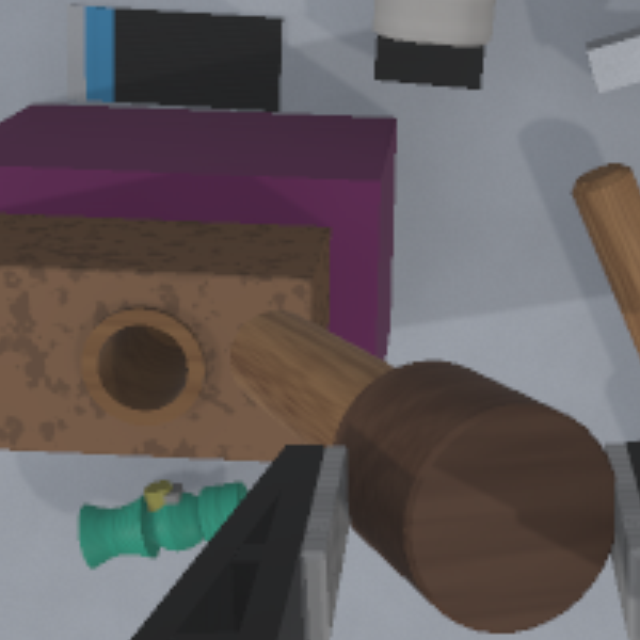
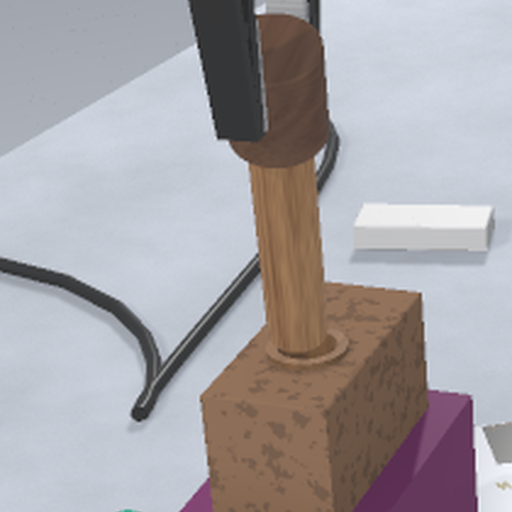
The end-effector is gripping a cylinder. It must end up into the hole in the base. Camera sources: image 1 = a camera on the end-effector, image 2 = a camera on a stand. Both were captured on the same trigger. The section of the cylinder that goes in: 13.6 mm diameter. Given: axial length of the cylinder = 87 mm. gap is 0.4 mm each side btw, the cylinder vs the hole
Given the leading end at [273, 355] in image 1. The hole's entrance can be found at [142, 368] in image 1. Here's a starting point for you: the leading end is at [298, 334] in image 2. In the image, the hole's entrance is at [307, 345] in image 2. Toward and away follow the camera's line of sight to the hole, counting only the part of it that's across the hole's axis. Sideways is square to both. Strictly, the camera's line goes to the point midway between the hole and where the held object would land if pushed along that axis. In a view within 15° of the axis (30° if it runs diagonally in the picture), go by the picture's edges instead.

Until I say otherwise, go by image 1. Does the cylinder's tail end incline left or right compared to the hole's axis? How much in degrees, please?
right, 15 degrees
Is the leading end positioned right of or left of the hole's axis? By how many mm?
right, 16.4 mm
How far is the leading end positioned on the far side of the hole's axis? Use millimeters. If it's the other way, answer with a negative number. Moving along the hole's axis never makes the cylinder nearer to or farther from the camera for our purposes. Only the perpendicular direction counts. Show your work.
Image 1: leading end at [273, 355], hole at [142, 368]
Image 2: leading end at [298, 334], hole at [307, 345]
Let g be the gap along the axis, d the offset away from image 1's camera, and s the offset to the right in image 1
s ≈ 16.4 mm
In image 1 it looks -11.2 mm out along the axis: 0.4 g + 0.91 d - 0.08 s = -11.2
In image 2 it looks 2.6 mm out along the axis: 0.89 g + 0.35 d - 0.29 s = 2.6
Solving: g = 15.2 mm, d = -17.5 mm
So: -17.5
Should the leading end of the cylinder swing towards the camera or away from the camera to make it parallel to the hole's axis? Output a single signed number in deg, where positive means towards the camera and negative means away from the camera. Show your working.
Leading end at [273, 355]
50 mm back along its center line: [382, 429]
If it were straight, that would be at [214, 507]
The difference has a component of 128.3 px towards the camera
At about 8.33 px/mm, that's 128.3 / 8.33 = 15.4 mm
Its tail end leans asin(15.4 / 50) = 18° that way, so its leading end points away from the camera
So: 18
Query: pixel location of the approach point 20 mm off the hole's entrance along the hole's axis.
[112, 416]
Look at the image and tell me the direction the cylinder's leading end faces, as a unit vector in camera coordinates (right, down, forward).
[-0.34, -0.10, 0.94]
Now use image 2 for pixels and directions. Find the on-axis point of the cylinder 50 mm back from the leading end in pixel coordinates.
[283, 179]
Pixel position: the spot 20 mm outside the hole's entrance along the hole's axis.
[300, 268]
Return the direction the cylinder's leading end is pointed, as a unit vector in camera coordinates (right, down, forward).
[0.02, 0.62, 0.78]
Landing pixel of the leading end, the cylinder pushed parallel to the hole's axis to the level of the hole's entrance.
[303, 393]
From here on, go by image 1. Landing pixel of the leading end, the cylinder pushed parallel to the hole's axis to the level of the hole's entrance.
[285, 322]
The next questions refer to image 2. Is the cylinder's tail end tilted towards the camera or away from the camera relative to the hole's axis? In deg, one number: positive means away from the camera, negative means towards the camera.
-24
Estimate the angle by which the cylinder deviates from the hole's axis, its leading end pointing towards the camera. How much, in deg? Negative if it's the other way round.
-24
